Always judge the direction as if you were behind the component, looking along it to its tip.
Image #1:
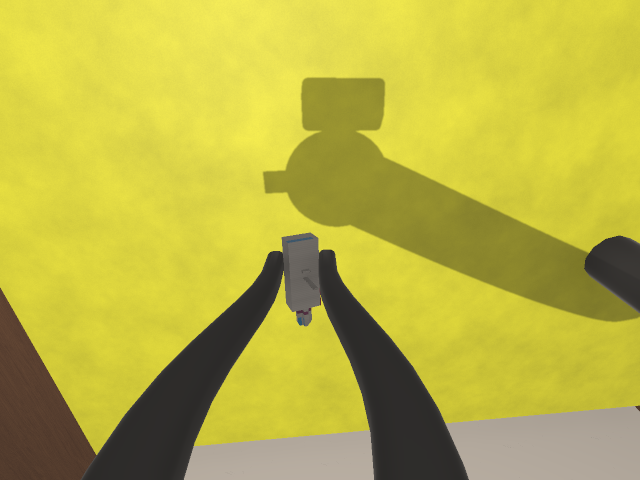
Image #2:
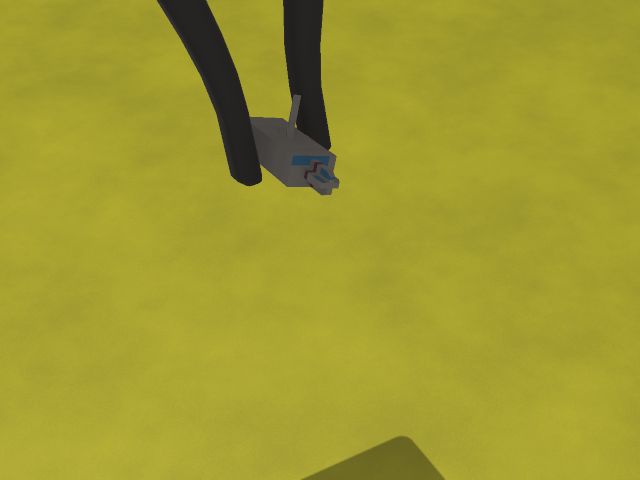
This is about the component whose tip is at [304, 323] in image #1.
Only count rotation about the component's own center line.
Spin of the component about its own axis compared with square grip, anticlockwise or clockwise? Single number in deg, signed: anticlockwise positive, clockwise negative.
23
